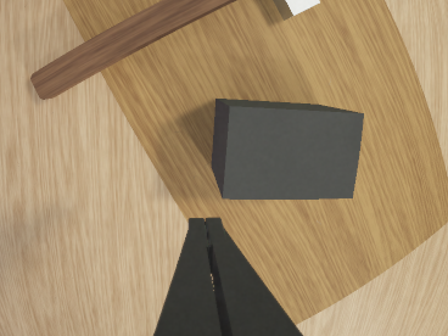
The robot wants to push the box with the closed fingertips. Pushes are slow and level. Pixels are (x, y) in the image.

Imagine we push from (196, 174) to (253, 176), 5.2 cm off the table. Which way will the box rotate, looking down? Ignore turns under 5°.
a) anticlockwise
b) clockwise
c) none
a
